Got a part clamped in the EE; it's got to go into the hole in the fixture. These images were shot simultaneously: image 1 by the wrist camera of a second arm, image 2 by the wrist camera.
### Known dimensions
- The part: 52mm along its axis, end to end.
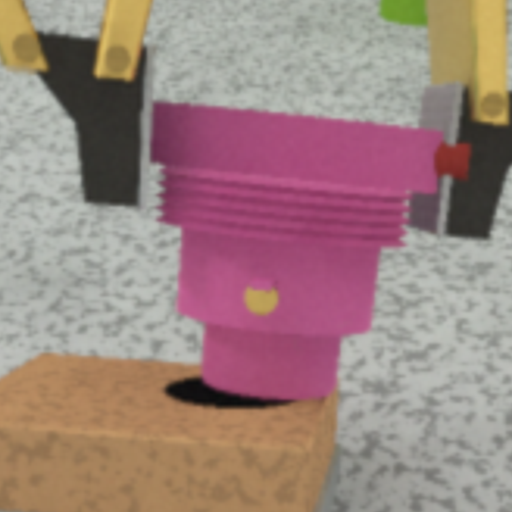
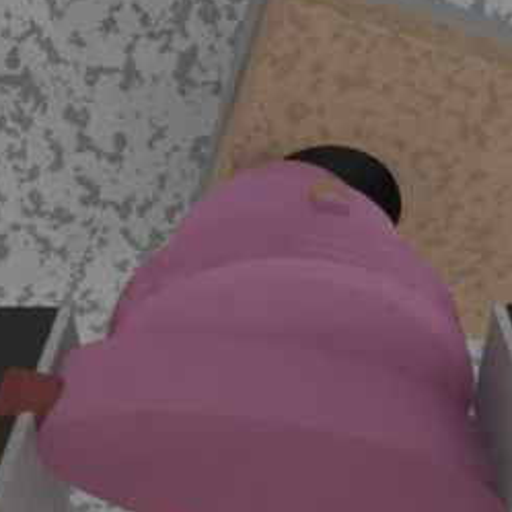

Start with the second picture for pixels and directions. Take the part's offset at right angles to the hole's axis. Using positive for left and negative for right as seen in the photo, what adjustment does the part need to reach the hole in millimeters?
-7.5 mm
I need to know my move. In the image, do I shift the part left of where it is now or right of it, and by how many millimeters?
Right of it, 7.5 mm
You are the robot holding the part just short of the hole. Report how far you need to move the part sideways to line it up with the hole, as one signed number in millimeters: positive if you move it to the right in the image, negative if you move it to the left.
+7.5 mm
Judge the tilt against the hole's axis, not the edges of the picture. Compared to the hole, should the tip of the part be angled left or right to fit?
Left.
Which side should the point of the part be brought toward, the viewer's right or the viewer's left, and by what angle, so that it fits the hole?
The viewer's left, 4°
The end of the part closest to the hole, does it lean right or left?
It leans right.
